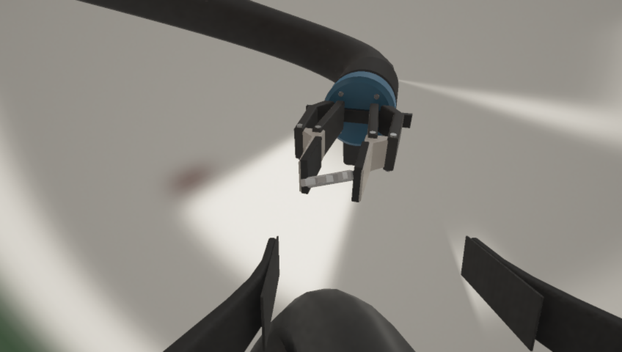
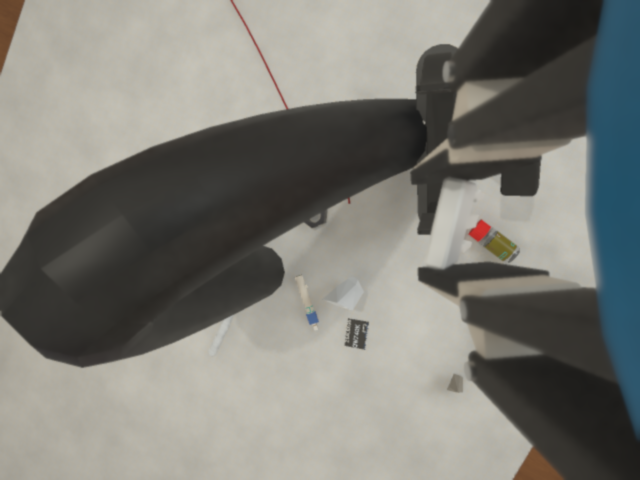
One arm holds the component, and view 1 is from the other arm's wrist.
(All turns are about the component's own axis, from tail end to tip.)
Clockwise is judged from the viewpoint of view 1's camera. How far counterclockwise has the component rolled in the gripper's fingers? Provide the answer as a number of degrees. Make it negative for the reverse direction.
18
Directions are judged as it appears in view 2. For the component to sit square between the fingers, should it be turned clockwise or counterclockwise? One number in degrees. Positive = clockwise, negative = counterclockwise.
-18
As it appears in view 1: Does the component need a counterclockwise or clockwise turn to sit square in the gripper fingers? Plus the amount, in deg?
18° clockwise
